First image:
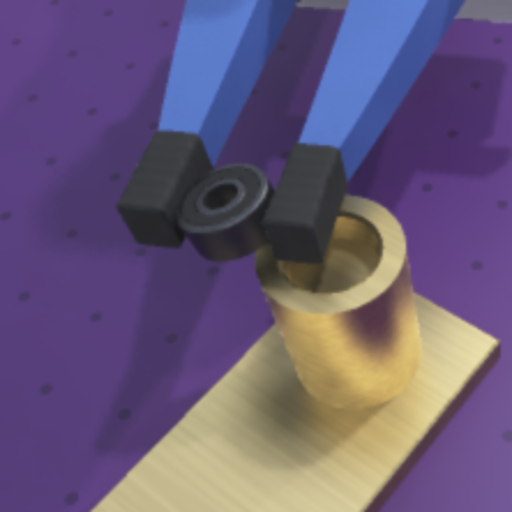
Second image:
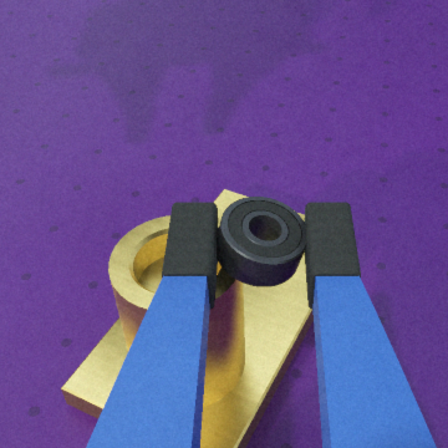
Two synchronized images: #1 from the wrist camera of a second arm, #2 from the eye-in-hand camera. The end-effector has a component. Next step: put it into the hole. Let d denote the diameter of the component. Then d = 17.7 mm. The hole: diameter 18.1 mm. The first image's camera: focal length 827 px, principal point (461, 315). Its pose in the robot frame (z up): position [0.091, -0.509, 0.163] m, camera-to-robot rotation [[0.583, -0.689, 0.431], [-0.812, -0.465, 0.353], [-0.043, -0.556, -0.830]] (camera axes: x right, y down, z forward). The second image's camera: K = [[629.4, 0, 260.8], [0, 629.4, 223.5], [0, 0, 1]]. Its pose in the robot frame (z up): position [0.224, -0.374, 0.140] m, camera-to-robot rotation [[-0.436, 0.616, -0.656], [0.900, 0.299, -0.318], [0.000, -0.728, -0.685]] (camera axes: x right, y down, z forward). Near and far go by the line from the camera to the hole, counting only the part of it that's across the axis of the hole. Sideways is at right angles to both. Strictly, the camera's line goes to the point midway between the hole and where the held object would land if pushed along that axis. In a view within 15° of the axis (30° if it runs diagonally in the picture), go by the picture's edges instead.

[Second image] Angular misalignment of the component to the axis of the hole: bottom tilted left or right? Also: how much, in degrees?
Left, 12°
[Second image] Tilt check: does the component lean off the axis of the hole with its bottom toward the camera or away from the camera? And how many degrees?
Away, 5°
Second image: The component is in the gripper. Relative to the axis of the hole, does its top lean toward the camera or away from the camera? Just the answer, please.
Toward
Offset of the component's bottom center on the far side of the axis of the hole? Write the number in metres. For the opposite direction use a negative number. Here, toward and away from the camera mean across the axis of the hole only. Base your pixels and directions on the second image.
-0.003
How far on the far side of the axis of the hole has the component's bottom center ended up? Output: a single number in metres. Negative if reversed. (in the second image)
-0.003
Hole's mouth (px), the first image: (330, 251)
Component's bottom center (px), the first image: (239, 226)
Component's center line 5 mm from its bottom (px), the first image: (226, 206)
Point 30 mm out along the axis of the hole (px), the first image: (296, 130)
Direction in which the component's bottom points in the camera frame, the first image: [0.24, 0.62, 0.74]
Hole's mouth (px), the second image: (175, 259)
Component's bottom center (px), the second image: (257, 252)
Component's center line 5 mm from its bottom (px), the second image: (262, 236)
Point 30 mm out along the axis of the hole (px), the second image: (160, 142)
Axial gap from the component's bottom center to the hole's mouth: 0.003 m
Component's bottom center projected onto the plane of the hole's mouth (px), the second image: (257, 263)
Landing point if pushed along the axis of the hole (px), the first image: (243, 237)
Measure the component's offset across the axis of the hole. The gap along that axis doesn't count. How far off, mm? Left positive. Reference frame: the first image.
14 mm
